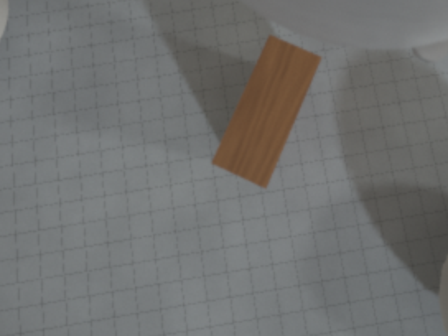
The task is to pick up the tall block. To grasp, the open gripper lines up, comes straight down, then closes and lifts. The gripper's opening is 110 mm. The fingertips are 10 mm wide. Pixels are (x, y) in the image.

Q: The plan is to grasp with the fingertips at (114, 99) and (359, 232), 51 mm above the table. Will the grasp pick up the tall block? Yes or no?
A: Yes
